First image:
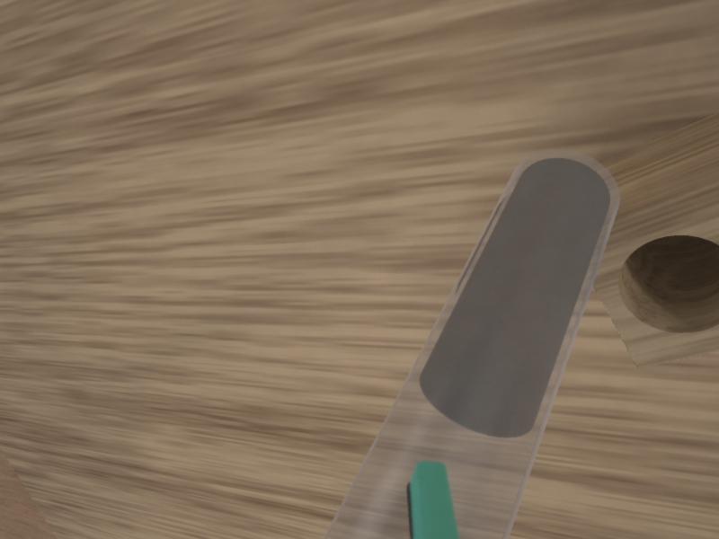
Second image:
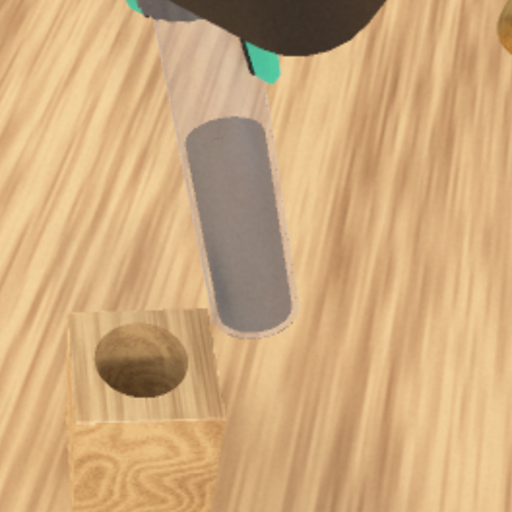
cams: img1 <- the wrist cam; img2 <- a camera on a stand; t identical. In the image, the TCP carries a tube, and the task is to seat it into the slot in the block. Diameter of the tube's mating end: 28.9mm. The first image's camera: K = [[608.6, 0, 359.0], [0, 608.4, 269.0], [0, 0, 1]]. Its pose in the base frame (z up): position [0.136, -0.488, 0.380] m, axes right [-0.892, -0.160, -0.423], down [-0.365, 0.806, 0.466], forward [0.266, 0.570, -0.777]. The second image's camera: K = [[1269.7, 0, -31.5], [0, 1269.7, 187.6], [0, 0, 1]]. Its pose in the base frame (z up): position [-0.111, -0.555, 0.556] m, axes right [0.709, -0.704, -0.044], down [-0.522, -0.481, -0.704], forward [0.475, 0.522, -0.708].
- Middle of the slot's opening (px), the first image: (679, 285)
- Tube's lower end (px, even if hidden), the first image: (563, 191)
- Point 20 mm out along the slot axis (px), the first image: (677, 324)
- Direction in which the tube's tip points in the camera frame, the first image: [0.45, -0.68, 0.57]
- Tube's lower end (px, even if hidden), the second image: (255, 312)
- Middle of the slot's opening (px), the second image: (141, 359)
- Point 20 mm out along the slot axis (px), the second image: (144, 321)
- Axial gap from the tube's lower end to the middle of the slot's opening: 5.4 mm
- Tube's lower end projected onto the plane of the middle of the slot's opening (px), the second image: (253, 322)
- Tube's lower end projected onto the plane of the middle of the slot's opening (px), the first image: (566, 184)

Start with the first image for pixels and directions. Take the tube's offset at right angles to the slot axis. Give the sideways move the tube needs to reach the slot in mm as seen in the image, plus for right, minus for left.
+33.4 mm

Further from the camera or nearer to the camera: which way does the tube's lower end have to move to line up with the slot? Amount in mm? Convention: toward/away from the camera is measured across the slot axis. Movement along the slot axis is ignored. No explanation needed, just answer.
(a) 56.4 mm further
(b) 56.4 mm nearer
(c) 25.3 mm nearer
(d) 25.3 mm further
d

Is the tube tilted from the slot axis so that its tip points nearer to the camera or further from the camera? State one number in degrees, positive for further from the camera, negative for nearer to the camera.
-17

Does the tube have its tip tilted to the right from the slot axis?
Yes

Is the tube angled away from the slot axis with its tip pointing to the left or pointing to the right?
Right

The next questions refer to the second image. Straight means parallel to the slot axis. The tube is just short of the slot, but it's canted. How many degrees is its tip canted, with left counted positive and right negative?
-15°
